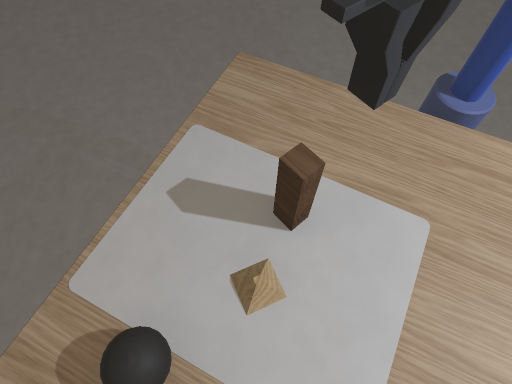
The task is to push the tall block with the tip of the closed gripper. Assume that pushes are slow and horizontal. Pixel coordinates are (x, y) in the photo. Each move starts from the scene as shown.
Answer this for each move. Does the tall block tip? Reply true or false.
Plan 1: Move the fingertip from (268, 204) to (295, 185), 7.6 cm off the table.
true
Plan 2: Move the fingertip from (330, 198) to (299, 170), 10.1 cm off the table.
true
